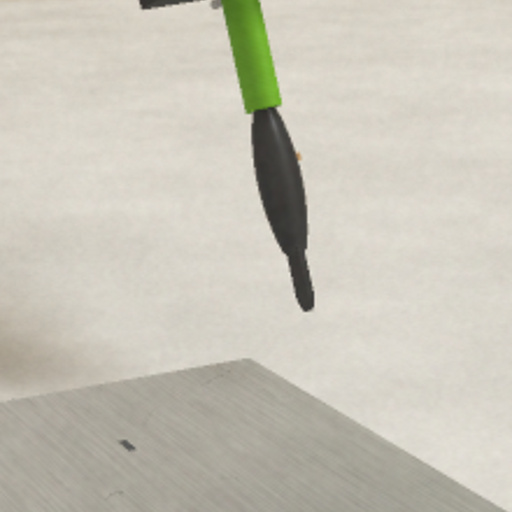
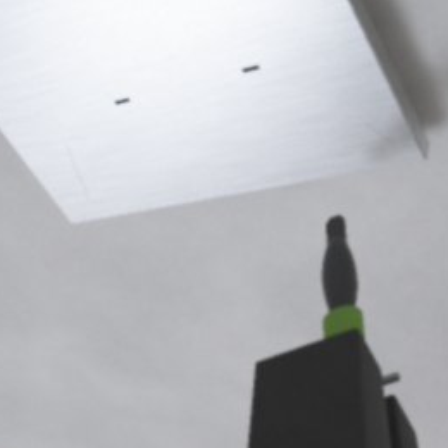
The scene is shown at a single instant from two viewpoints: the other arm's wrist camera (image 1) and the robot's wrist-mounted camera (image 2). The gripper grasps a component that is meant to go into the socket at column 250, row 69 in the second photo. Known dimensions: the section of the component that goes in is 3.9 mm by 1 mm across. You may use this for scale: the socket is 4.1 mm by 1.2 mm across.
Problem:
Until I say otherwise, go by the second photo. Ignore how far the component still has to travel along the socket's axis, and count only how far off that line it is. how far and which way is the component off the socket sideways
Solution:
26 mm right
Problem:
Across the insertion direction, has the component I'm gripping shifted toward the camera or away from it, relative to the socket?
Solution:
It has shifted away from the camera.
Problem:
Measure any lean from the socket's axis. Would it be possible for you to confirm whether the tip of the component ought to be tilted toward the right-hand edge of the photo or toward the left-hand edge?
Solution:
It ought to be tilted toward the right-hand edge.
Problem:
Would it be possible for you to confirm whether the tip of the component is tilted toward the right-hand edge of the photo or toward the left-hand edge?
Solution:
It is tilted toward the left-hand edge.
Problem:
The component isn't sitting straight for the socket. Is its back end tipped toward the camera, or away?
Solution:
Toward
